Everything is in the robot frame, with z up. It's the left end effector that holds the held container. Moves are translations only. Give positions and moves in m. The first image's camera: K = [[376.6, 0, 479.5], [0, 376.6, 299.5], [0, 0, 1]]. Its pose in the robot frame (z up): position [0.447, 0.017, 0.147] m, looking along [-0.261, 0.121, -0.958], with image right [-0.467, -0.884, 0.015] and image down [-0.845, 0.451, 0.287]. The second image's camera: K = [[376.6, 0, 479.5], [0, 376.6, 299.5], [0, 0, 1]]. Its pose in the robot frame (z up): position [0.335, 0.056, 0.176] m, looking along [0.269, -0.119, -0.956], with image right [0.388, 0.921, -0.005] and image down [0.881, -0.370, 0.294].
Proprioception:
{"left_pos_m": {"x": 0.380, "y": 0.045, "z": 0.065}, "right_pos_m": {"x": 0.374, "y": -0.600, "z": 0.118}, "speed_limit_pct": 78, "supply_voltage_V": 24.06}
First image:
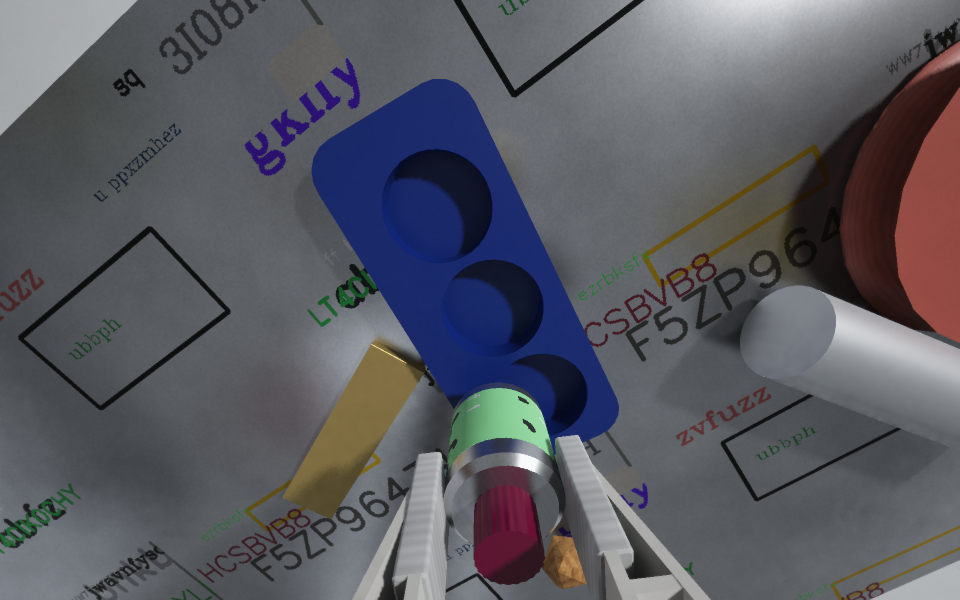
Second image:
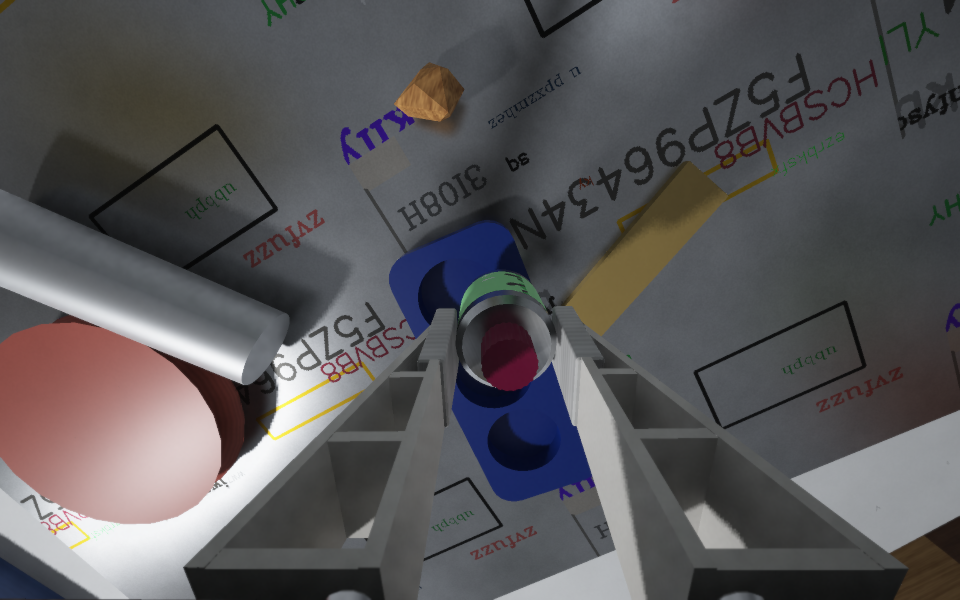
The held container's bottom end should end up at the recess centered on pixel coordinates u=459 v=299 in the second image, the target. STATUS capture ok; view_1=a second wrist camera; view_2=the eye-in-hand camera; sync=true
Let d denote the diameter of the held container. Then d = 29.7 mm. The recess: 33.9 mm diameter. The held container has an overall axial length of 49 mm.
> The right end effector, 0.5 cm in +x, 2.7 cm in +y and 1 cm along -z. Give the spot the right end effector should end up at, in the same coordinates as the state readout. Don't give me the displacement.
{"x": 0.379, "y": -0.573, "z": 0.108}
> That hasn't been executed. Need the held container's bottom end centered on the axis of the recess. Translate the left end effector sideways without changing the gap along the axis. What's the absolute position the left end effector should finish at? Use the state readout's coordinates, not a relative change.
{"x": 0.374, "y": 0.030, "z": 0.065}
